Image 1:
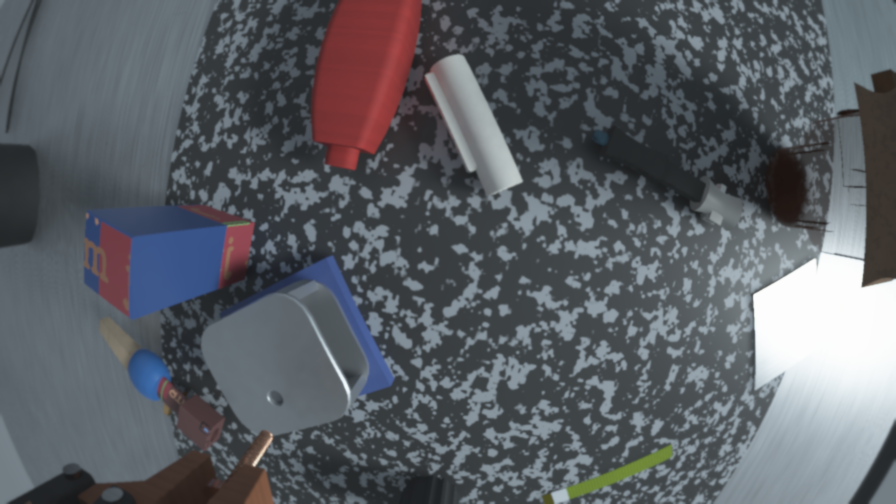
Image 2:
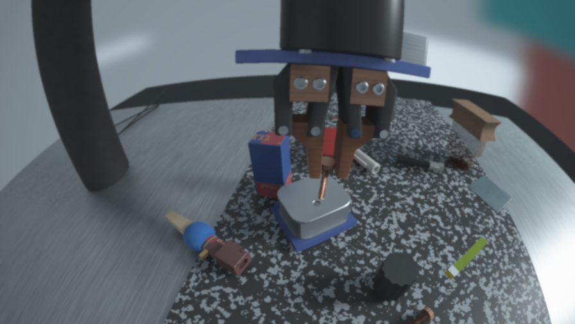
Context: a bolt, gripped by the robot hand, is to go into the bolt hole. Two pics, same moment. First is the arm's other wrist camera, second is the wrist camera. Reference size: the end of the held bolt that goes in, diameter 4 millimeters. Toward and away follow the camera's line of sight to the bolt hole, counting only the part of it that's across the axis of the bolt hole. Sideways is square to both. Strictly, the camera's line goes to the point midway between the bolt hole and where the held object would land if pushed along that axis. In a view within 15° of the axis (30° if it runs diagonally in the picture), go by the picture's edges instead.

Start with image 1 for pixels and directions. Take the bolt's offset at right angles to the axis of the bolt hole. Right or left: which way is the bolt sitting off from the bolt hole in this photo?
right
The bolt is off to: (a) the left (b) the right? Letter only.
b
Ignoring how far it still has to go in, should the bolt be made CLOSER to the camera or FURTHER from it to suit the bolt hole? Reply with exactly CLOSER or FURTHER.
CLOSER
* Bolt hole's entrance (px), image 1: (275, 398)
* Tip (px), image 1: (266, 435)
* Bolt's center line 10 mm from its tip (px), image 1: (252, 456)
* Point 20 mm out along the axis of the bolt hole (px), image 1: (238, 434)
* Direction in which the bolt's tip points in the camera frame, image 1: [-0.02, -0.13, 0.99]
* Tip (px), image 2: (320, 197)
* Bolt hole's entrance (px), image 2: (316, 203)
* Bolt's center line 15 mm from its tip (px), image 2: (324, 179)
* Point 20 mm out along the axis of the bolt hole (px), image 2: (317, 180)
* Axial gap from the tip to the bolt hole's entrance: 11 mm
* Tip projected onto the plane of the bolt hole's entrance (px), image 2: (320, 209)
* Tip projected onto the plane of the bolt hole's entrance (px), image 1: (283, 416)
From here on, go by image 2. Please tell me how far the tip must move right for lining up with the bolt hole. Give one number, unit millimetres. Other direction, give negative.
-3
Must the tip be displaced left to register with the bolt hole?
Yes
